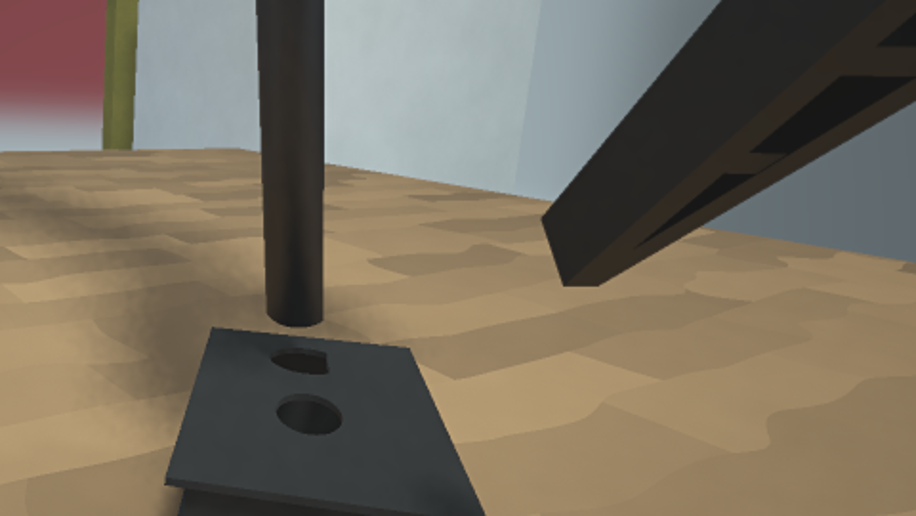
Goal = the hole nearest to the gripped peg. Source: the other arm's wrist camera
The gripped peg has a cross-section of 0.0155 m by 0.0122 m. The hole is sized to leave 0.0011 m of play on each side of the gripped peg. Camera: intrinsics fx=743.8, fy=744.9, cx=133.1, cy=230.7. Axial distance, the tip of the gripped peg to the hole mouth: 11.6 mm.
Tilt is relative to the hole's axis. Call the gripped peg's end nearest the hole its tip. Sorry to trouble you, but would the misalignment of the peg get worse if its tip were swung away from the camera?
Yes
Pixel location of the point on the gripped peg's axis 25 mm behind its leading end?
[296, 221]
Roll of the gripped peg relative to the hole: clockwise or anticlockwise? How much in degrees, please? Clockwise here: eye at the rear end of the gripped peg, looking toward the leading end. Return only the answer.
17° anticlockwise
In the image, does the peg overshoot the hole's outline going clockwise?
No.
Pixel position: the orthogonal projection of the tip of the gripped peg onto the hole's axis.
[309, 316]
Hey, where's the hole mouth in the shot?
[305, 360]
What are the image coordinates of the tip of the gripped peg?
[297, 313]
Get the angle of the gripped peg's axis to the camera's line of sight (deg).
60
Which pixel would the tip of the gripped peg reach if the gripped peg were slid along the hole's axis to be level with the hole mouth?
[293, 357]
